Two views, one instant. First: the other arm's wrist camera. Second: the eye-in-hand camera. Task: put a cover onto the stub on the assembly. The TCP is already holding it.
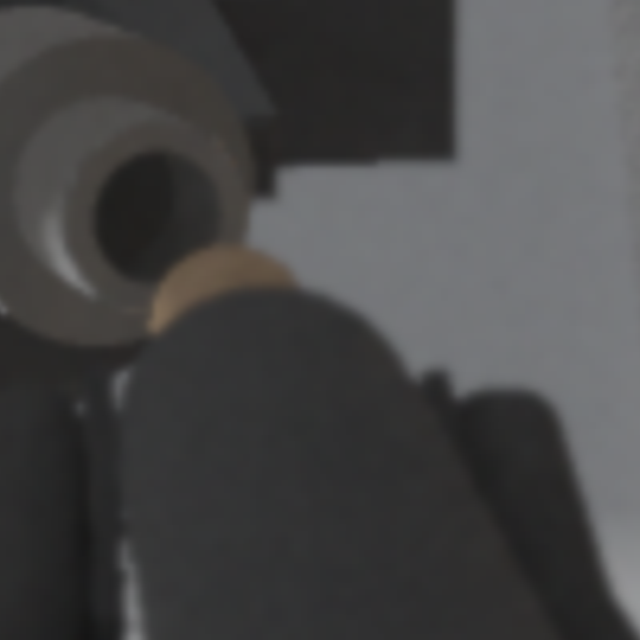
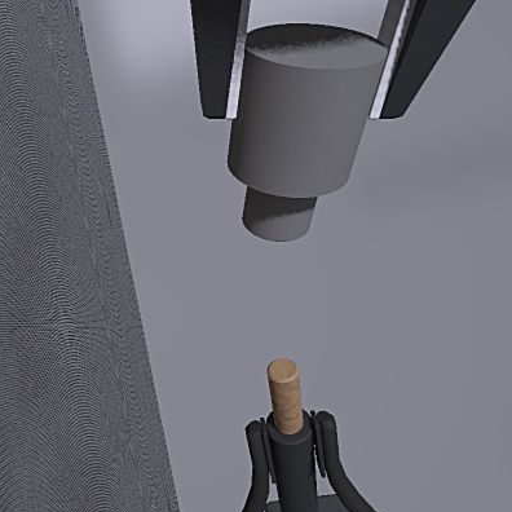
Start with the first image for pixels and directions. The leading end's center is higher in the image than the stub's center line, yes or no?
no
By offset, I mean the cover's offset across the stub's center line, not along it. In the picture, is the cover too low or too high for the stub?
It's too low in the picture.
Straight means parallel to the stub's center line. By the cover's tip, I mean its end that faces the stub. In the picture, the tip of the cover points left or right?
right
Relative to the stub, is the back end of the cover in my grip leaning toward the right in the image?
No
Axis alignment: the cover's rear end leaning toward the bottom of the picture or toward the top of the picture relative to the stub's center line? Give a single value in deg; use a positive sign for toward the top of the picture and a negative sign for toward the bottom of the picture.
0
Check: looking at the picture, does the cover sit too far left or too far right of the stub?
Too far left
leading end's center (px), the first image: (157, 218)
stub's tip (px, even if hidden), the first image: (230, 321)
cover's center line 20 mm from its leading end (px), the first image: (77, 176)
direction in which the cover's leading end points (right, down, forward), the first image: [0.25, 0.05, -0.97]
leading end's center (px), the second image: (275, 222)
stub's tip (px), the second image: (282, 369)
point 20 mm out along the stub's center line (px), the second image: (276, 320)
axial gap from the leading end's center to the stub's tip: 52 mm
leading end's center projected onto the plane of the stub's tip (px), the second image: (290, 375)
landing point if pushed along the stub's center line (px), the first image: (198, 371)
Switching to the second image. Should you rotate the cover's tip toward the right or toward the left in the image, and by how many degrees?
Toward the right, 15°
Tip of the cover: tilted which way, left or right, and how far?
15° to the left
